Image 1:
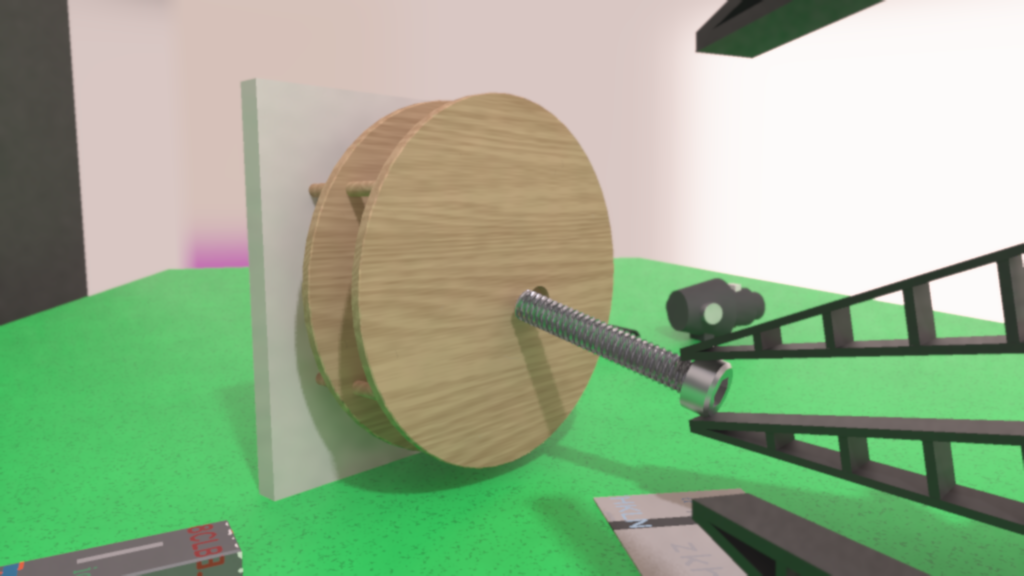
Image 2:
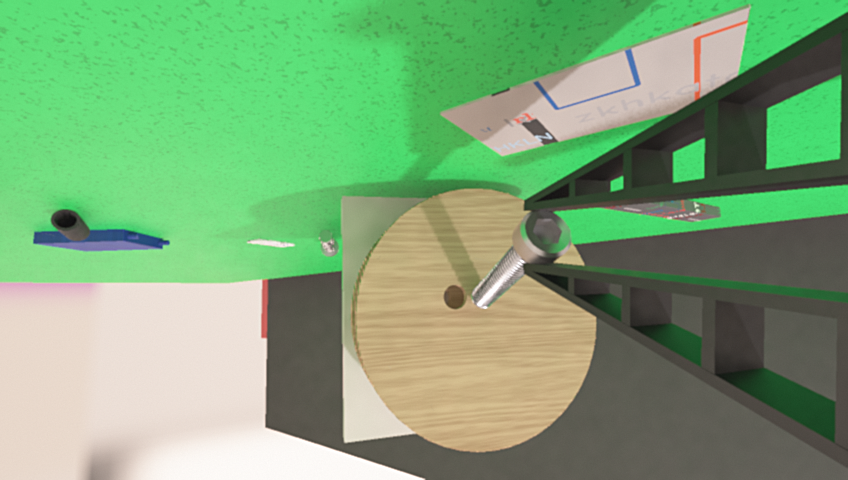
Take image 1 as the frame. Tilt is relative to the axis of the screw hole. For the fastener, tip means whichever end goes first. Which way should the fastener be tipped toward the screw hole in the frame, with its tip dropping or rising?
dropping
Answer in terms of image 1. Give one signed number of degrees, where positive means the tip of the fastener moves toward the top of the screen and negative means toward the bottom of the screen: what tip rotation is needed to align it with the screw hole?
-15.2
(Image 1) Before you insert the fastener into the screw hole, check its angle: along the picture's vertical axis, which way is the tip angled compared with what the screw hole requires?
Up
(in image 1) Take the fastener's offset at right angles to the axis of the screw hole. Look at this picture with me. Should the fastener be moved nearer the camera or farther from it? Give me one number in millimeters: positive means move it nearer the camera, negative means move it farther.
-13.4 mm
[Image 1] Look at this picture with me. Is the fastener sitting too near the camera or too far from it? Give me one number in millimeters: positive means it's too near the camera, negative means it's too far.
+13.4 mm
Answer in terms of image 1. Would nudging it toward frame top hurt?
No
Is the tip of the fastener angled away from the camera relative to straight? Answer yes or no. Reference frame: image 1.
no
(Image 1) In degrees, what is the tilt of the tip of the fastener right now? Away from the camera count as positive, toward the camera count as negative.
-7.7°
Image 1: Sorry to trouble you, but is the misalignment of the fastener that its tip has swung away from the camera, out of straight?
No
